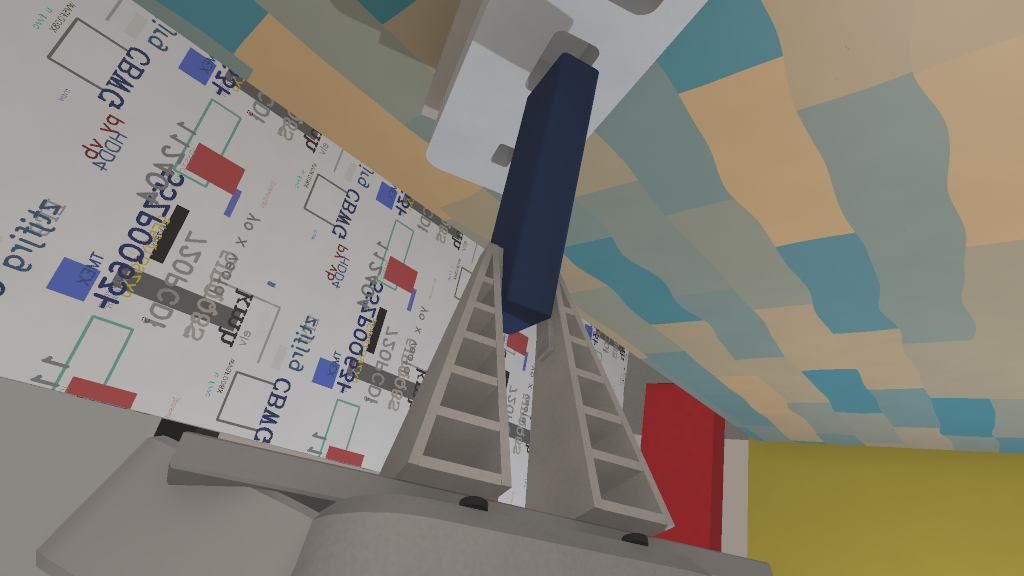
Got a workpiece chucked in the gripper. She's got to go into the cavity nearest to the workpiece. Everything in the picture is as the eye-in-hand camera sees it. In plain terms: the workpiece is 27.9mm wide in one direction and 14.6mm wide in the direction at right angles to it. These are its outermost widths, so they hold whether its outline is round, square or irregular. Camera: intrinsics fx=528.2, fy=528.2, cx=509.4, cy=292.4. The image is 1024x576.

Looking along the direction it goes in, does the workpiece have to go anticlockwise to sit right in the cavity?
Yes

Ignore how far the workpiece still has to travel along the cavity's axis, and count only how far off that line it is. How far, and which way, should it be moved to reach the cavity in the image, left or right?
2 mm left

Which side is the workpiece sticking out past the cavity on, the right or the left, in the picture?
right

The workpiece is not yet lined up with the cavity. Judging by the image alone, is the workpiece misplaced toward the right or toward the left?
Toward the right

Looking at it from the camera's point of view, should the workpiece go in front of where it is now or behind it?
behind

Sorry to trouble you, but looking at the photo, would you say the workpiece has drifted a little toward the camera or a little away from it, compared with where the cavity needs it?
toward

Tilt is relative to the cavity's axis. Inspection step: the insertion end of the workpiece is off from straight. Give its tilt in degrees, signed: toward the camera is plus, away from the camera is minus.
2.2°

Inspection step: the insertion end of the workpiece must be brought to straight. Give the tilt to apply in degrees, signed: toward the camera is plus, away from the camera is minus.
-2.2°
